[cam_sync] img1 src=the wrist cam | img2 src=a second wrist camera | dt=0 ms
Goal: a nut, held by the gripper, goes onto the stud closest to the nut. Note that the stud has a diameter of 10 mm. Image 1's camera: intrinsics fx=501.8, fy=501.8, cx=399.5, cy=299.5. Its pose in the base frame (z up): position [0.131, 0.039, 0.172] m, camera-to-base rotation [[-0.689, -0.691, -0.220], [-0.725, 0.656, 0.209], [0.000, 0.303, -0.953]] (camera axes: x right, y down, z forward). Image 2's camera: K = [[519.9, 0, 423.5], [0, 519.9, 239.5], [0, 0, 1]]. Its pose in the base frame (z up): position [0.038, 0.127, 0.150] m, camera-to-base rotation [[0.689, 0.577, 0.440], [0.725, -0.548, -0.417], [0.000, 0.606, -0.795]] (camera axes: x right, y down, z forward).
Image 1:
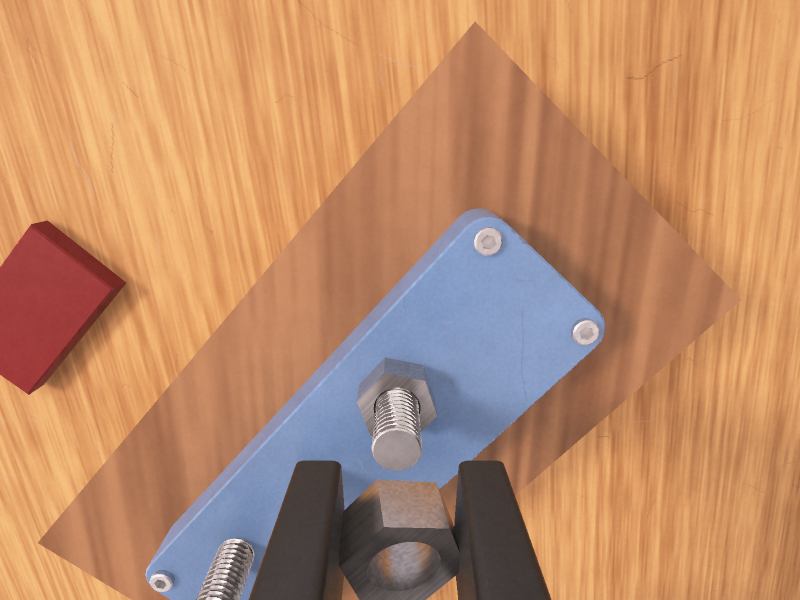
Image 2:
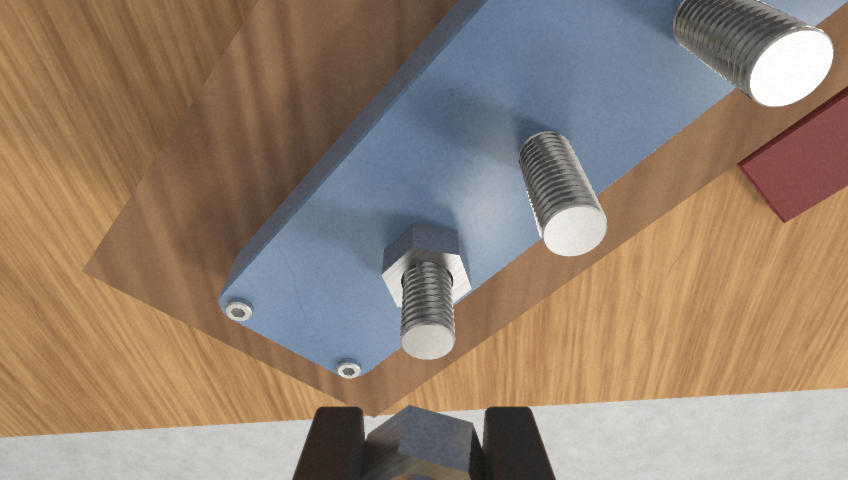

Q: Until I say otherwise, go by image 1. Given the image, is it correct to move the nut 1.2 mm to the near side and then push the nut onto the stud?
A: Not yet. That move goes the wrong way. Swing the nut's rear end 9° left and 9° to the near side, pivoting on its leading end. Move the nut 1.2 mm to the far side. Then guide it straight on.
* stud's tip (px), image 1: (396, 450)
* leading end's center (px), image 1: (395, 517)
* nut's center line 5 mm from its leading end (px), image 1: (400, 545)
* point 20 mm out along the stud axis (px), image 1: (395, 526)
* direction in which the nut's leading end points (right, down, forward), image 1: [-0.15, -0.45, 0.88]
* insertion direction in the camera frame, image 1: [0.00, -0.30, 0.95]
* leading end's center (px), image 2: (428, 449)
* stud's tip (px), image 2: (427, 342)
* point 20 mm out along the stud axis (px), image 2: (428, 447)
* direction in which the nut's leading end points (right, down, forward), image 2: [0.15, -0.46, 0.87]
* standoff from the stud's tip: 19.5 mm
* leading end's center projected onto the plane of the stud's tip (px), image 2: (427, 347)
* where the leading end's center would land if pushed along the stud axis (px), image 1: (396, 445)
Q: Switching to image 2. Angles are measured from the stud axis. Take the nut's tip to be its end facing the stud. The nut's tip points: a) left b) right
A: b
